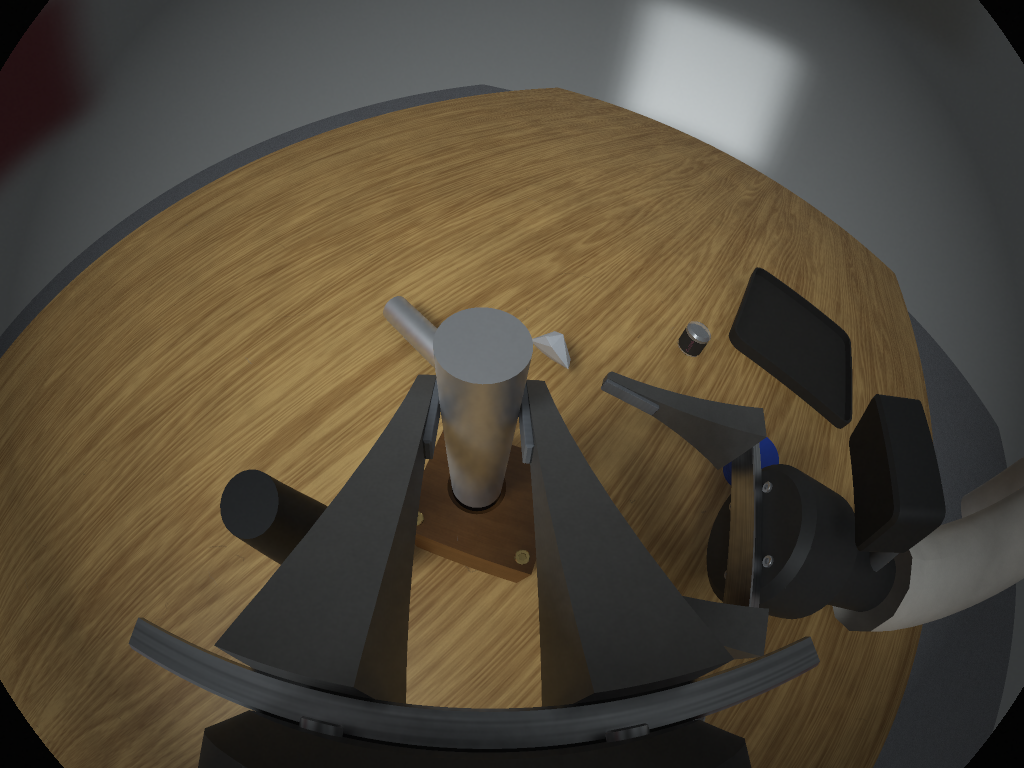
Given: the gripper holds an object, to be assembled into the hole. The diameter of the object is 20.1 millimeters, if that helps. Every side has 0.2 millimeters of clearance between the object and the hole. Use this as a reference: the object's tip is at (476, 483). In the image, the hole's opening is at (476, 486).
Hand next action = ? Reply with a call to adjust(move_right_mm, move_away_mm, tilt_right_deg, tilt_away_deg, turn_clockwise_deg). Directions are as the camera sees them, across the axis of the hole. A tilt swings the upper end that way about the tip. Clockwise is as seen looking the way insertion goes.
adjust(0.0, 0.1, 0, 0, 0)
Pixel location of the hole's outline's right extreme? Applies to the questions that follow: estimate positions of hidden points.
(502, 486)
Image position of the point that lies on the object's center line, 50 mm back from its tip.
(479, 425)
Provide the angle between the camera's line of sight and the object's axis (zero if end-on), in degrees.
18.8 degrees
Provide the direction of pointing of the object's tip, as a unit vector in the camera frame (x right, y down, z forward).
[-0.10, 0.58, 0.81]
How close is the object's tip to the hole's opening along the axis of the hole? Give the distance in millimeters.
3.4 mm
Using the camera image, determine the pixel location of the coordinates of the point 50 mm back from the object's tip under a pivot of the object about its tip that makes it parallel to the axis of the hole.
(479, 425)
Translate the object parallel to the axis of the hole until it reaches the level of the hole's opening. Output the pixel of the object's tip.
(476, 486)
